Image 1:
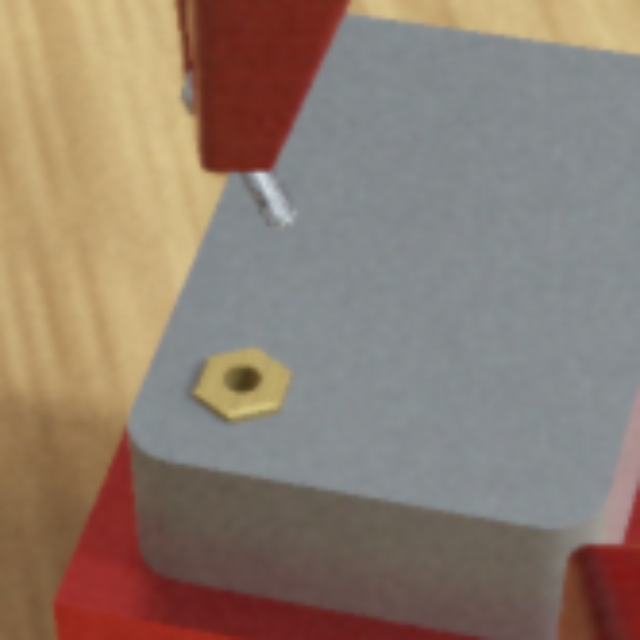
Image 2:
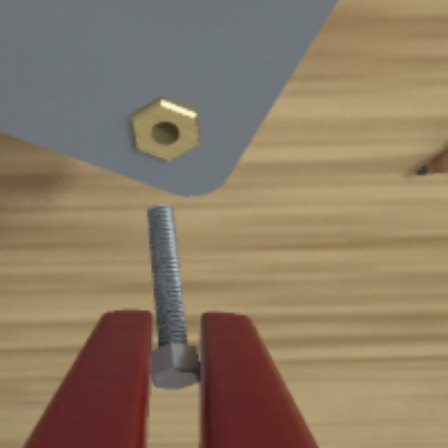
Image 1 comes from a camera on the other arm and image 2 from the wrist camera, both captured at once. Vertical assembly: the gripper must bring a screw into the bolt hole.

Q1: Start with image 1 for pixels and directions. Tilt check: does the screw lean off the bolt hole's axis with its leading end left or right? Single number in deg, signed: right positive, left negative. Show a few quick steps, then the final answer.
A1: Leading end at (281, 216)
10 mm back along its center line: (244, 149)
If it were straight, that would be at (277, 132)
The difference has a component of 34.2 px left
At about 11.58 px/mm, that's 34.2 / 11.58 = 3.0 mm
Its back end leans asin(3.0 / 10) = 17° that way, so its leading end points right
Answer: 17

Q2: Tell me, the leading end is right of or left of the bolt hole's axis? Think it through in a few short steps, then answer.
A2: Leading end at (281, 216), bolt hole at (242, 378)
Gap along the axis ≈ 19.9 mm
Pushed straight in, it lands at (288, 373)
Its miss has a component of 46.5 px right
Scale that way ≈ 10.82 px/mm
Offset = 46.5 / 10.82 = 4.3 mm
Answer: right

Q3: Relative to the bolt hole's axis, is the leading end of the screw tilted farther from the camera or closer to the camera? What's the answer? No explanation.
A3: farther
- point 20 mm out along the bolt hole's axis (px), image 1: (233, 221)
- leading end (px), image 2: (160, 210)
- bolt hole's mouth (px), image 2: (165, 133)
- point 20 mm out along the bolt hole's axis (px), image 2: (160, 241)
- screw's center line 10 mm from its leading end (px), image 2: (168, 293)
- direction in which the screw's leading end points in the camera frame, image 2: [-0.10, -0.85, 0.51]
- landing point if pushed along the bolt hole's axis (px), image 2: (165, 104)
